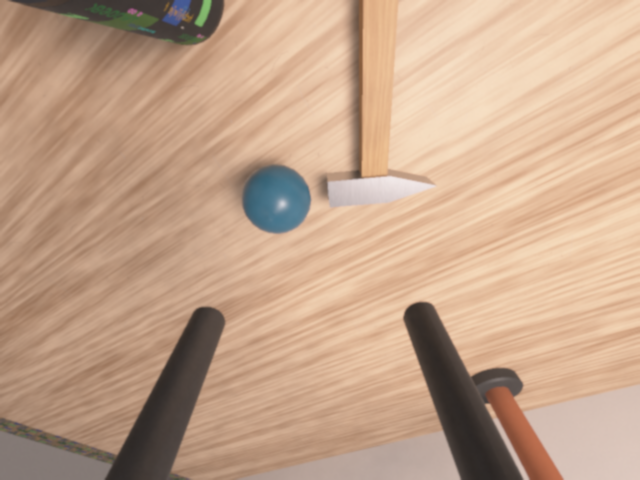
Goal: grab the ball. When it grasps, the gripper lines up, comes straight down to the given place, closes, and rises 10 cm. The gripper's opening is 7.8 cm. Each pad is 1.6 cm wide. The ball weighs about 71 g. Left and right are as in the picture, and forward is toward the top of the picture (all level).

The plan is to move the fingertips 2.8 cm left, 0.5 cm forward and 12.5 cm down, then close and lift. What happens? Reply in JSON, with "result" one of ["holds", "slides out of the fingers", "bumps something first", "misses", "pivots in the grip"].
{"result": "holds"}

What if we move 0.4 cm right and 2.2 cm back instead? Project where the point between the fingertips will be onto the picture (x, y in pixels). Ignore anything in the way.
(323, 346)

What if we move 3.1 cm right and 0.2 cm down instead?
(383, 312)

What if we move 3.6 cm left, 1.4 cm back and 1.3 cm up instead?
(228, 362)

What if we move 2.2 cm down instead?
(314, 281)

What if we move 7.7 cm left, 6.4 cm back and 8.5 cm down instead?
(227, 287)

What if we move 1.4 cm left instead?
(280, 316)

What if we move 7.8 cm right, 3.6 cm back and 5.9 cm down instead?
(423, 282)

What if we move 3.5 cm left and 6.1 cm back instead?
(254, 388)
